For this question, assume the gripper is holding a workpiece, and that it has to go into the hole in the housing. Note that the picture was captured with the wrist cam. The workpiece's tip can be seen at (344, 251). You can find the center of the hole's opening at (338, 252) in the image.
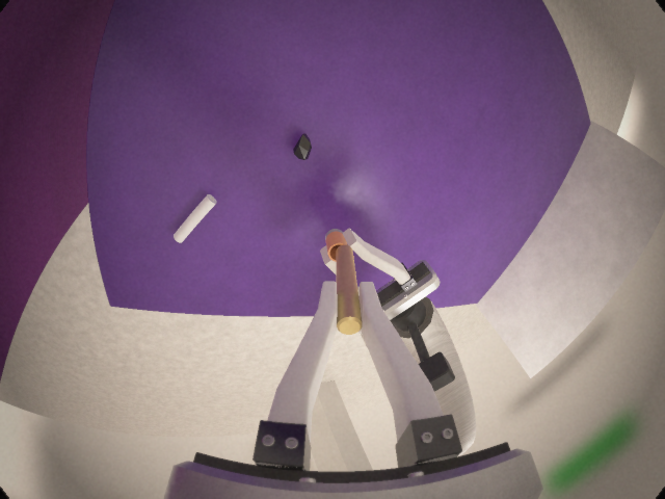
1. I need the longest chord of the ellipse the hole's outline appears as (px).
18 px

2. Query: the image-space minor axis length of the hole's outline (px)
16 px

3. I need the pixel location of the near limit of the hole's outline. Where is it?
(336, 245)

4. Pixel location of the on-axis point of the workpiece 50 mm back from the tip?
(346, 284)

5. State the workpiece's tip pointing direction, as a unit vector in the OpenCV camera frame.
[0.01, -0.46, 0.89]

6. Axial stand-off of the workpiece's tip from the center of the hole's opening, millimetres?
1.9 mm

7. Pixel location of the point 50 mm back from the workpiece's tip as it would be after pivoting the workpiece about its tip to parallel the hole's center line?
(354, 284)

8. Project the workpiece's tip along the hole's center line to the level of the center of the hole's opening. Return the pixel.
(344, 250)

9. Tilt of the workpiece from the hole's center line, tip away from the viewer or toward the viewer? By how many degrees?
away, 2°

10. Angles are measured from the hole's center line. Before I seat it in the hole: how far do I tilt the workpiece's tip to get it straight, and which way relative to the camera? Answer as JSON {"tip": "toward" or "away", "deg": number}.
{"tip": "toward", "deg": 2}

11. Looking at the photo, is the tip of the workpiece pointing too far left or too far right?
It's pointing too far right.

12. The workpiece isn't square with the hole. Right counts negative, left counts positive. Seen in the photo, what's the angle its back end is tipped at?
6°

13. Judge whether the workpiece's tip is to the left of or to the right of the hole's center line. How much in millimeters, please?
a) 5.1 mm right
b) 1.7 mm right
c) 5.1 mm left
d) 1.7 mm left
a
